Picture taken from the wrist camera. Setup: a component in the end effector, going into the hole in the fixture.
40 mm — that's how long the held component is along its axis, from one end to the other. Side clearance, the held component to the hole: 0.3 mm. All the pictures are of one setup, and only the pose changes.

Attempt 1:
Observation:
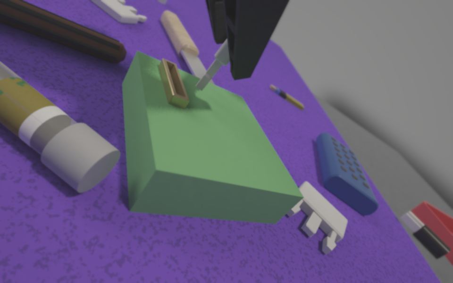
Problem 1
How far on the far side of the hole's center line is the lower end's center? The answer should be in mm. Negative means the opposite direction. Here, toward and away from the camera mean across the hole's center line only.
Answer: 16.0
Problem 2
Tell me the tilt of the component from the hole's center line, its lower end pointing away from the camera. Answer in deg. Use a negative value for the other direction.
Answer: 2
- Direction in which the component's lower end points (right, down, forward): [-0.62, 0.65, 0.45]
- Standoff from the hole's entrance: 1.1 mm

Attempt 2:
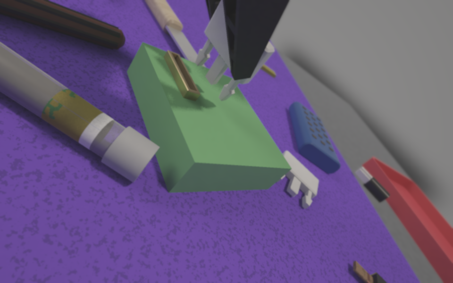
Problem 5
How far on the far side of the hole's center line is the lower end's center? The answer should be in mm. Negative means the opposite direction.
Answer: 3.4
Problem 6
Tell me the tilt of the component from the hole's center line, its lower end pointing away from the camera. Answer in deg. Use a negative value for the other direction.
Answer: 18
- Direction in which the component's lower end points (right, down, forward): [-0.49, 0.49, 0.72]
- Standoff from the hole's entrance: 3.3 mm
